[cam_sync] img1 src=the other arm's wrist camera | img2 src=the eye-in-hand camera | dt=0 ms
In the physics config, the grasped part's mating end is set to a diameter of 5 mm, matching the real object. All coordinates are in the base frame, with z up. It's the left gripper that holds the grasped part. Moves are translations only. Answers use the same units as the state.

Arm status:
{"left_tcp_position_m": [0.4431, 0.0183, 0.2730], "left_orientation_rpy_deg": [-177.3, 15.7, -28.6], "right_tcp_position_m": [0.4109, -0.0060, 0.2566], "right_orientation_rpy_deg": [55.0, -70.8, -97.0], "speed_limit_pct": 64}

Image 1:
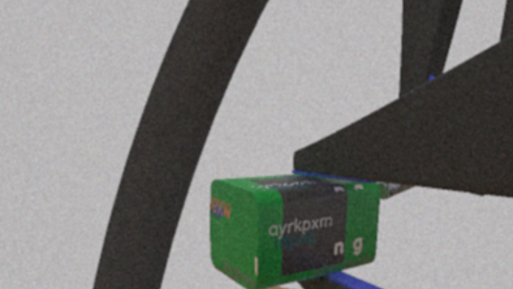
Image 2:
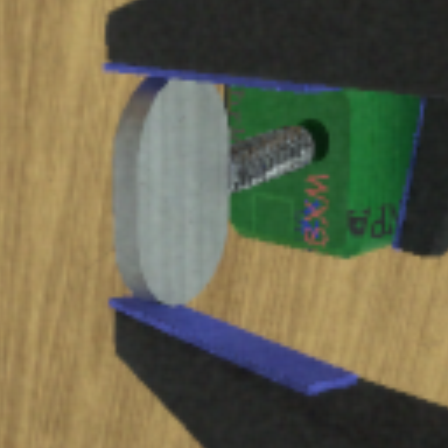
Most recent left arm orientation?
[-177.3, 15.7, -28.6]
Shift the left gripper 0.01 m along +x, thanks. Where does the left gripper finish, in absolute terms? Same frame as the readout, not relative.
[0.4531, 0.0183, 0.2730]
